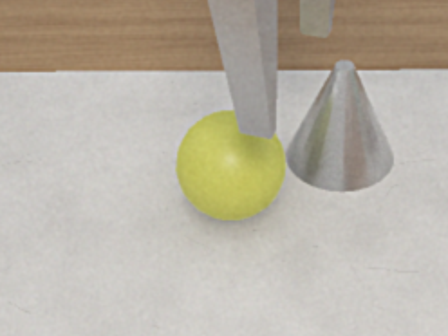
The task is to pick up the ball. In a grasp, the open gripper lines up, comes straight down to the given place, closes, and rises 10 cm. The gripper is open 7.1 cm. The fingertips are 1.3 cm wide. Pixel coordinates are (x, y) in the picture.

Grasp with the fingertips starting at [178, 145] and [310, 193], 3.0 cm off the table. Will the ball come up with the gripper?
Yes.
